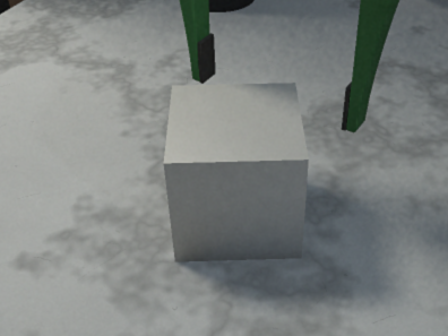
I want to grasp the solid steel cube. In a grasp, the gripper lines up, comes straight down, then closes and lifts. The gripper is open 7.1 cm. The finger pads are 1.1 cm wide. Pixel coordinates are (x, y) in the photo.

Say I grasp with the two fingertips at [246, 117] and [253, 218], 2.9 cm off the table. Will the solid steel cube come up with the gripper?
Yes
